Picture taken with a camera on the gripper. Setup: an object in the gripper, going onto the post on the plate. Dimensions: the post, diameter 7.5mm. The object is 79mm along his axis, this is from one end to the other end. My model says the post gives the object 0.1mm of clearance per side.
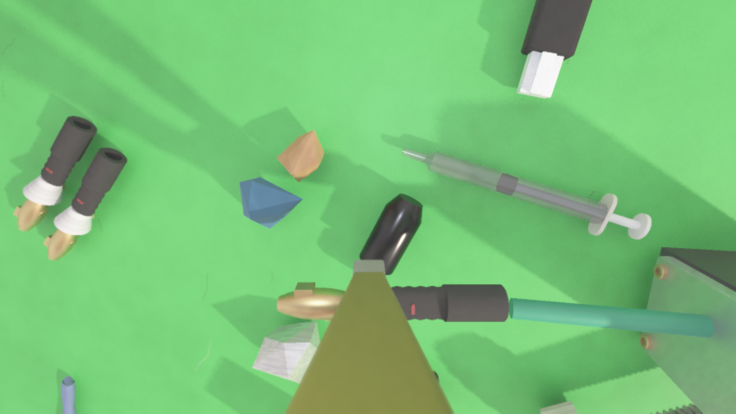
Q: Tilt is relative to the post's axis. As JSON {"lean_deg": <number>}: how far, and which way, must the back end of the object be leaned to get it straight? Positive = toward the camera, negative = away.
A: {"lean_deg": -9.2}
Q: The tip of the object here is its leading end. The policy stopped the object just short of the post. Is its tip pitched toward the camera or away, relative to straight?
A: Its tip is pitched away from the camera.
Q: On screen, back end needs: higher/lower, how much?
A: Higher, 5.2°
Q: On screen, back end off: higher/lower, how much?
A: Lower, 5.2°
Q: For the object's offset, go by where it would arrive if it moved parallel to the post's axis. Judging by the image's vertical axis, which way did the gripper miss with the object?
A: Up
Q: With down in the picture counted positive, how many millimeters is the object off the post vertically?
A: -1.6 mm
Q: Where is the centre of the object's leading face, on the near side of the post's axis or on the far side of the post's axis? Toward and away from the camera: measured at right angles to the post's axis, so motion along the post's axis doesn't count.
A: Near side
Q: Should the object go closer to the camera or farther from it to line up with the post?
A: Farther
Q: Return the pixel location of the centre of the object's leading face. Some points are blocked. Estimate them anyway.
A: (502, 302)
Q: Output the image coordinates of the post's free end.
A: (511, 308)
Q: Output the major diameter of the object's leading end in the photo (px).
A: 38
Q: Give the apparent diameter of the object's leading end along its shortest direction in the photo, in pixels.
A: 13
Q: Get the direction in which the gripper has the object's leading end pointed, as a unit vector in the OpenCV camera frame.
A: [1.00, 0.00, 0.00]
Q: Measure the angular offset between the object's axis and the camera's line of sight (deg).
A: 69.7
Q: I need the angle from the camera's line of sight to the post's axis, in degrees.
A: 77.7
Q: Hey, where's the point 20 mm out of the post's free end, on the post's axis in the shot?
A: (455, 303)
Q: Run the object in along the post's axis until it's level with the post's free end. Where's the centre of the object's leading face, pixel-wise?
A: (515, 303)
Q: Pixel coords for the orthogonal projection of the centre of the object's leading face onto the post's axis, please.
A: (498, 307)
